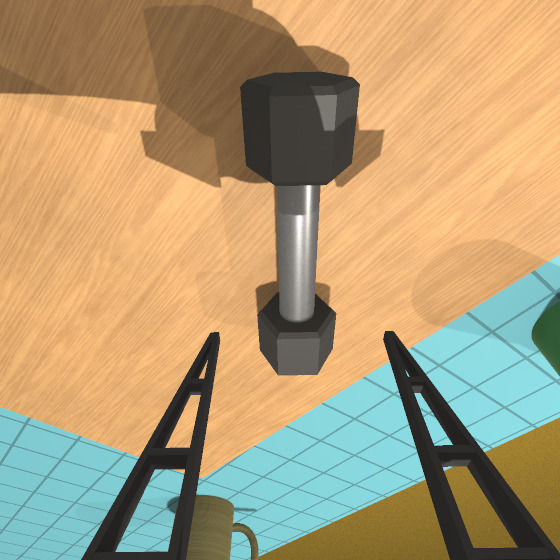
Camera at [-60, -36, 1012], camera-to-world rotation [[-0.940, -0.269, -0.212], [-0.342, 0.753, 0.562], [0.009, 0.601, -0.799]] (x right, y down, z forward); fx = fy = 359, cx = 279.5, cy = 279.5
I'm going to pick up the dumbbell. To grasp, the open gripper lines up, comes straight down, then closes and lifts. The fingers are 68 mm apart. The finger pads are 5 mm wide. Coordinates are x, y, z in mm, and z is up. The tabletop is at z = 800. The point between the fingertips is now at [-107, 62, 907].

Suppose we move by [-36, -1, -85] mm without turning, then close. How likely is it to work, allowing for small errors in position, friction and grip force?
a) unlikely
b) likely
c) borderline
a

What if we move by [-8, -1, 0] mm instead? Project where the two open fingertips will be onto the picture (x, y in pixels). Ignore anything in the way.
[237, 339] and [400, 338]

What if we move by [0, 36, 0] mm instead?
[200, 387] and [345, 385]
